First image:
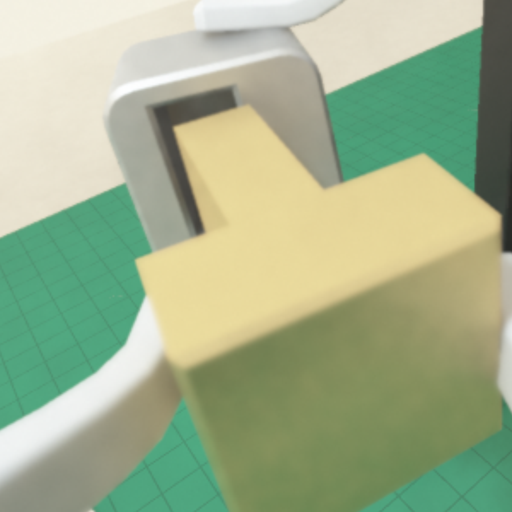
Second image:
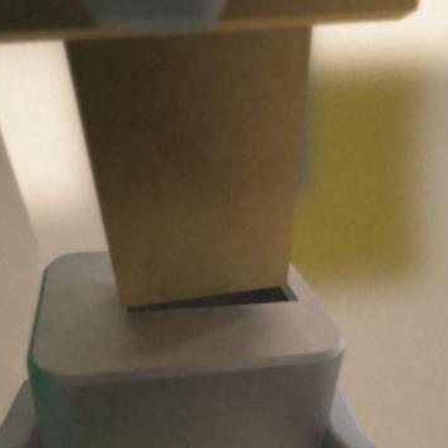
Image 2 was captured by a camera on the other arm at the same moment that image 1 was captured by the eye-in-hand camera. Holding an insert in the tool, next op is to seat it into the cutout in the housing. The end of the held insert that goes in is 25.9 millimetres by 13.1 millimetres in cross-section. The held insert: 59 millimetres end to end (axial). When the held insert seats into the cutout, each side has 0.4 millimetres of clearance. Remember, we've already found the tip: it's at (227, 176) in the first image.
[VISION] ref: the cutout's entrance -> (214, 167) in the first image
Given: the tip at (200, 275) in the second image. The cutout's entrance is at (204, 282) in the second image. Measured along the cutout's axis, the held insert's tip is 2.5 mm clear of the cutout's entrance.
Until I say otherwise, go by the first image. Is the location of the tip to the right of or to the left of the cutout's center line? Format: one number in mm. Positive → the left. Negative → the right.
-2
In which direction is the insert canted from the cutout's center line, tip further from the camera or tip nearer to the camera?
nearer
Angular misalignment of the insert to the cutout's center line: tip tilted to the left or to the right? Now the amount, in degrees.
left, 12 degrees
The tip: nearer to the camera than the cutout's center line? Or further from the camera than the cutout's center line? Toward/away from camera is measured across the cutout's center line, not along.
further
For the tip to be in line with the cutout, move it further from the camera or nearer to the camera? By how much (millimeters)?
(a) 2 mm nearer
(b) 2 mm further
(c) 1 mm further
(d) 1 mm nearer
d
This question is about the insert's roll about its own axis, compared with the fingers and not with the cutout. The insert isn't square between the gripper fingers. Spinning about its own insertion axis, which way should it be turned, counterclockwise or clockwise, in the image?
clockwise
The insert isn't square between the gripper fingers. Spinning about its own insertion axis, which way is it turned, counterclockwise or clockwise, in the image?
counterclockwise
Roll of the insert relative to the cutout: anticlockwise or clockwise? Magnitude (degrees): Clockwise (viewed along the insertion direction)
clockwise, 1 degree
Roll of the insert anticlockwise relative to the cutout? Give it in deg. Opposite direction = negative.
-1
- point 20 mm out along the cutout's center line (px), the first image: (220, 218)
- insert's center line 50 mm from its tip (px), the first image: (343, 356)
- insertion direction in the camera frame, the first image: [-0.29, -0.39, 0.87]
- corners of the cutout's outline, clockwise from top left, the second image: (123, 268), (267, 261), (291, 298), (127, 309)
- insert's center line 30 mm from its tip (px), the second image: (188, 87)
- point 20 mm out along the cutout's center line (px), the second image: (209, 165)
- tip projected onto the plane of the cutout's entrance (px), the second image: (199, 288)
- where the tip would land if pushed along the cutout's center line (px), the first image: (226, 171)
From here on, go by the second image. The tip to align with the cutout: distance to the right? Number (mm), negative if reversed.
1
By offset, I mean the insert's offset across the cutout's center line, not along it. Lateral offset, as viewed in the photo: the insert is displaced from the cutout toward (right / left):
Left
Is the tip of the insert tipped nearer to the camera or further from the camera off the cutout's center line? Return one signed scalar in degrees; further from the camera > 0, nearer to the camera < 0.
12
